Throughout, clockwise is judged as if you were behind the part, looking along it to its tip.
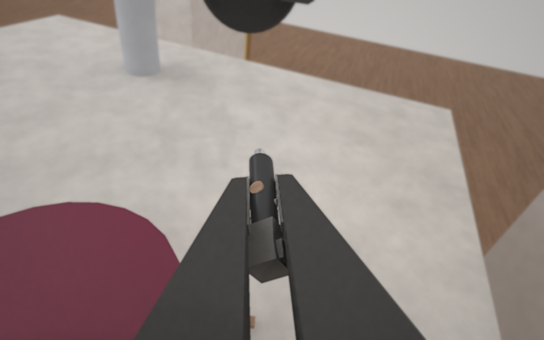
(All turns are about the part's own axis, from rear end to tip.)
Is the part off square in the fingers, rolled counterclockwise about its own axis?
Yes

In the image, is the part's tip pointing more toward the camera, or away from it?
Away
